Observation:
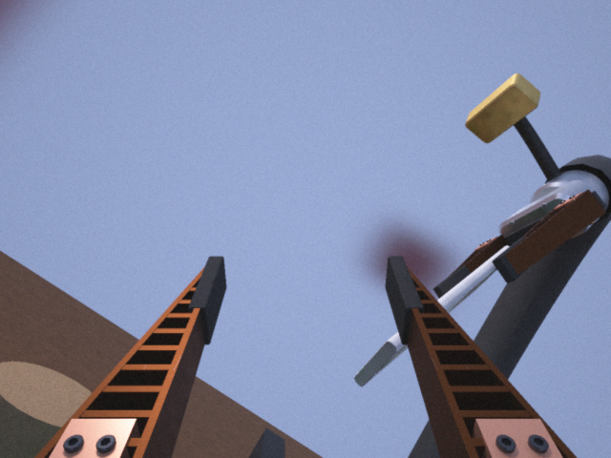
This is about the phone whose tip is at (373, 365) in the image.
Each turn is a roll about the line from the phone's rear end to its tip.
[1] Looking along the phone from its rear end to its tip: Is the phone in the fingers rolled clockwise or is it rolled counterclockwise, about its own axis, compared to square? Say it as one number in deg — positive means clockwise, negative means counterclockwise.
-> 16

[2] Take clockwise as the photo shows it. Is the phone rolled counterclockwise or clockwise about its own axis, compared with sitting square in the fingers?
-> Counterclockwise
